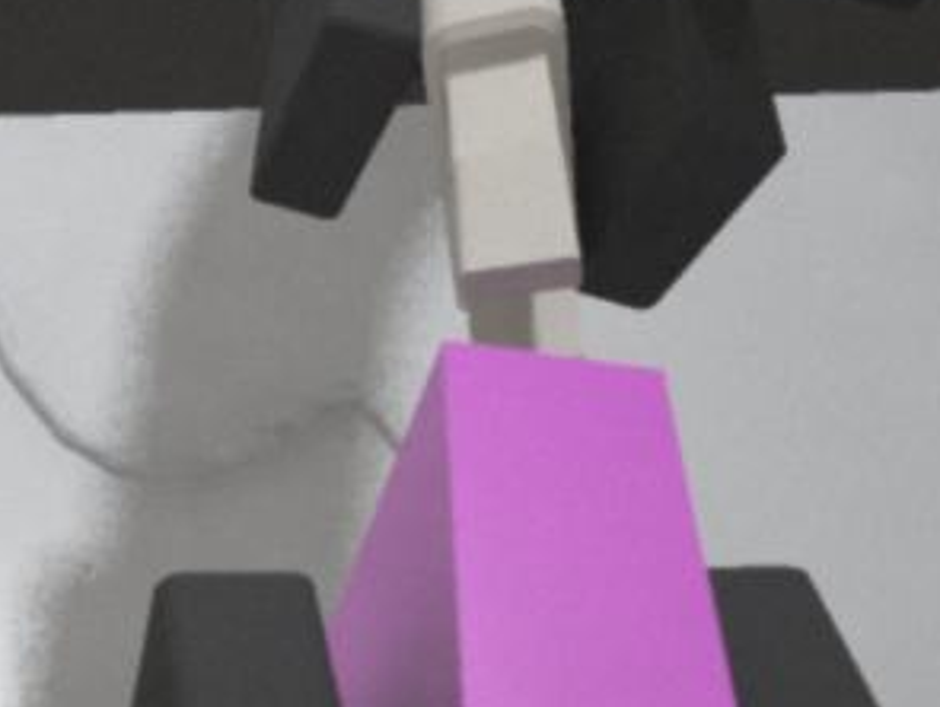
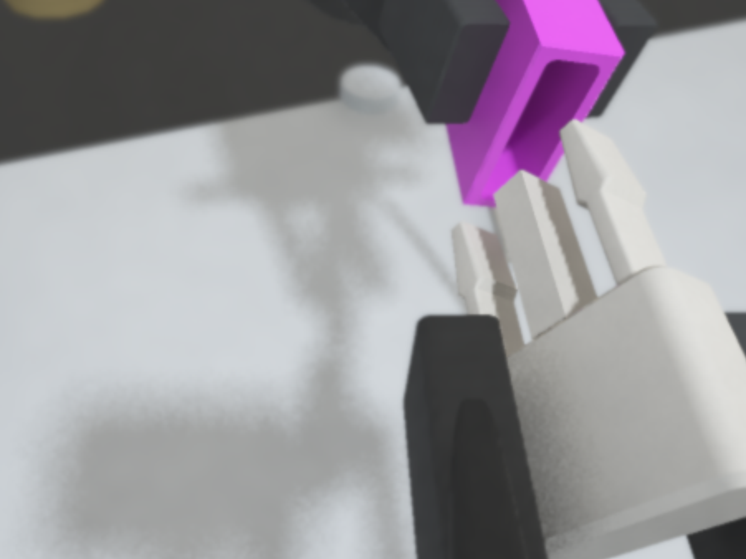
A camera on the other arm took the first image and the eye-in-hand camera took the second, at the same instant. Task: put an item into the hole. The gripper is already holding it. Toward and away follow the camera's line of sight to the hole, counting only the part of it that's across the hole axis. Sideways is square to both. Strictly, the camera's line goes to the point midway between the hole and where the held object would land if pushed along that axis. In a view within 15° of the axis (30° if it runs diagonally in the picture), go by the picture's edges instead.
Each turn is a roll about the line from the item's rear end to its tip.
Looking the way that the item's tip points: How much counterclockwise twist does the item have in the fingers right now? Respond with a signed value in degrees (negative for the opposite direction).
-31
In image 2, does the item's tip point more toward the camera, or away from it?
away
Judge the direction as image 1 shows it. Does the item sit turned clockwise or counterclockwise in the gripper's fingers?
counterclockwise
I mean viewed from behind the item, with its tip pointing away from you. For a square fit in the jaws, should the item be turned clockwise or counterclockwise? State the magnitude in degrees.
counterclockwise, 31 degrees
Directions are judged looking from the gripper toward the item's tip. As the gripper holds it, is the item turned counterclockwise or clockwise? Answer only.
clockwise
